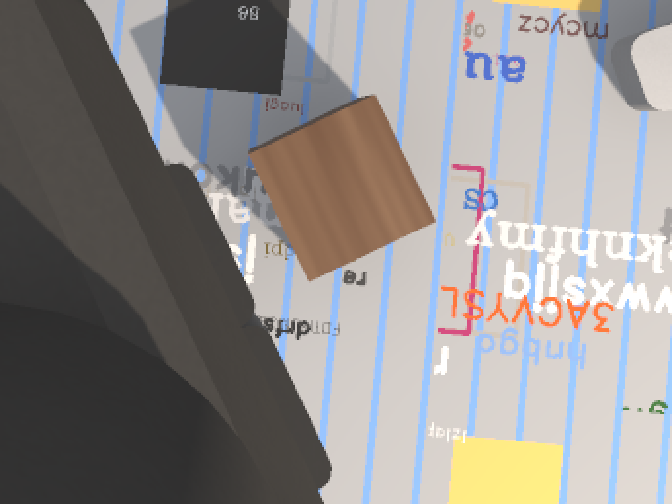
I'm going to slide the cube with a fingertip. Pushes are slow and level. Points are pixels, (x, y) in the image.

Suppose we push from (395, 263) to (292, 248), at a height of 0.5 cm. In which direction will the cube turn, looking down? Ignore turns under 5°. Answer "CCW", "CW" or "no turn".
CW

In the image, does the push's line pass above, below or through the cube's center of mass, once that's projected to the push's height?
Below it

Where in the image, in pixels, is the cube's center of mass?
(335, 182)
